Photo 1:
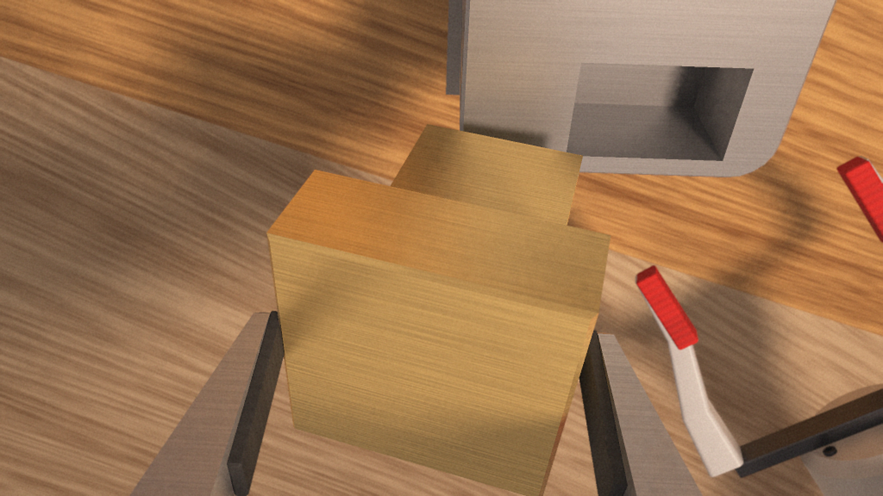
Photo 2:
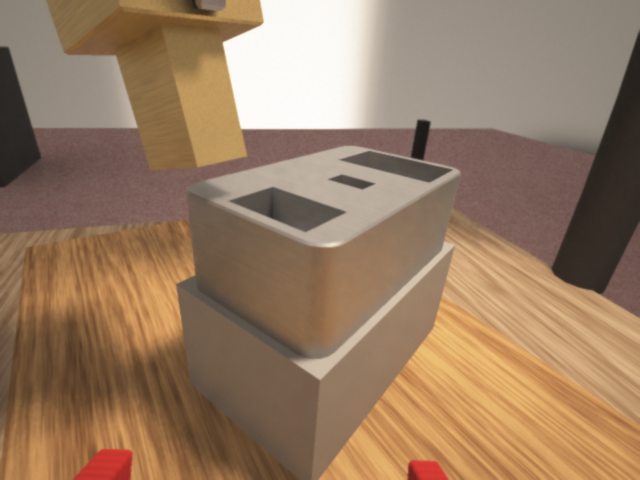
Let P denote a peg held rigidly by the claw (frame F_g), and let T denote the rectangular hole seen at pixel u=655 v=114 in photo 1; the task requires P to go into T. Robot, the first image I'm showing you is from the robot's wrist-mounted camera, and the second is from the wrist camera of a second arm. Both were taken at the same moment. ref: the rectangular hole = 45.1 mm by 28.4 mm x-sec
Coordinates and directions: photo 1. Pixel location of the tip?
(498, 178)
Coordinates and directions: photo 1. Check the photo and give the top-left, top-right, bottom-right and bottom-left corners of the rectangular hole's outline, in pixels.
(581, 62), (754, 68), (722, 161), (565, 155)
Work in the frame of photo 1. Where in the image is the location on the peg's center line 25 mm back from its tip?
(476, 234)
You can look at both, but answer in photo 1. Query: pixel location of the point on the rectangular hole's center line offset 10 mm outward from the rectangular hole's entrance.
(663, 132)
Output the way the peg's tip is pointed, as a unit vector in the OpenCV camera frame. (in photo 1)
[0.28, -0.62, 0.74]
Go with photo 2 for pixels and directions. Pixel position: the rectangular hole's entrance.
(287, 206)
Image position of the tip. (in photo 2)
(197, 163)
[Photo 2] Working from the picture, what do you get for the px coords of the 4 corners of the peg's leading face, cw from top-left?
(150, 170), (197, 160), (247, 156), (197, 167)
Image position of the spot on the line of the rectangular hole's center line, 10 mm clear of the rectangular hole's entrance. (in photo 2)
(287, 184)
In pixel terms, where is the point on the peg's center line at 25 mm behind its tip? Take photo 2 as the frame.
(182, 105)
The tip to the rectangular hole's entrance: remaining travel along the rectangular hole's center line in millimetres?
12.7 mm
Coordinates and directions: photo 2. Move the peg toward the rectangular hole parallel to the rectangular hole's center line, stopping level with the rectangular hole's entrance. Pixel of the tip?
(199, 189)
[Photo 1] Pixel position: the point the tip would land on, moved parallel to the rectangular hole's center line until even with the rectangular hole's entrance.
(496, 153)
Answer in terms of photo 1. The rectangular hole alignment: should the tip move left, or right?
right
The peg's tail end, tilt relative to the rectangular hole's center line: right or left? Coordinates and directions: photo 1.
left
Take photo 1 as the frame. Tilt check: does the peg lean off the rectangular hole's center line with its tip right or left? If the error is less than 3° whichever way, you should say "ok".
right
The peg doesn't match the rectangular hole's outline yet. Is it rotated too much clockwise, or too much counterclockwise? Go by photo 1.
It's rotated too much clockwise.
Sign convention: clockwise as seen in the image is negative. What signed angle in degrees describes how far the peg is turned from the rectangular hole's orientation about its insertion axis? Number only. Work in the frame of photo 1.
-2
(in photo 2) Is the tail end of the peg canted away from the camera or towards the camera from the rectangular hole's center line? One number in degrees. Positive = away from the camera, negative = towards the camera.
+11
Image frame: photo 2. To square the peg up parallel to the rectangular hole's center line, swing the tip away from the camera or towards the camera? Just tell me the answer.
away
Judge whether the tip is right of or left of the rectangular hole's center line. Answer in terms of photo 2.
left
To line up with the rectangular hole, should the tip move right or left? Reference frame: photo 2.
right
